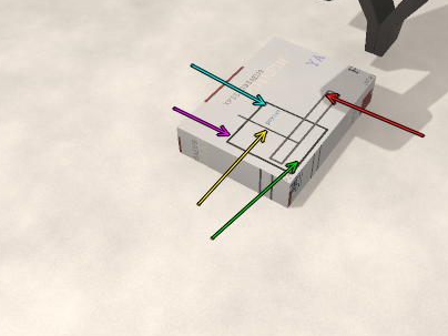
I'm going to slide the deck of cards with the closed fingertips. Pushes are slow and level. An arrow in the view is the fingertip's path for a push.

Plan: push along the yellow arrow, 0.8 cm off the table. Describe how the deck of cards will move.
It slides along with almost no turn.
